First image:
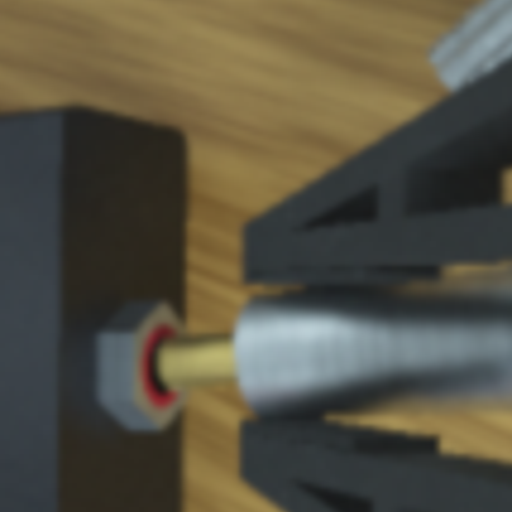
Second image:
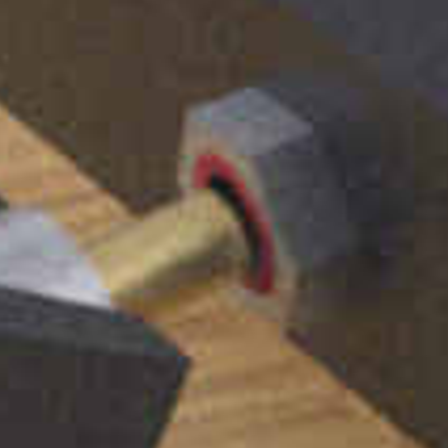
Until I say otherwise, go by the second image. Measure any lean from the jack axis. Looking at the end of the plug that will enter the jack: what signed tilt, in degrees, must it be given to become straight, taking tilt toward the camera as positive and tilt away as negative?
5°
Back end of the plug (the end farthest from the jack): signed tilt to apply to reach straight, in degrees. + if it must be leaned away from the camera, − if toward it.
5°
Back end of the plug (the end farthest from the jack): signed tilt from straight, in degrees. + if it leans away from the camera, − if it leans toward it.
-5°
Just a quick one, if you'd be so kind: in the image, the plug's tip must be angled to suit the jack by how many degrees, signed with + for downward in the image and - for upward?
+3°
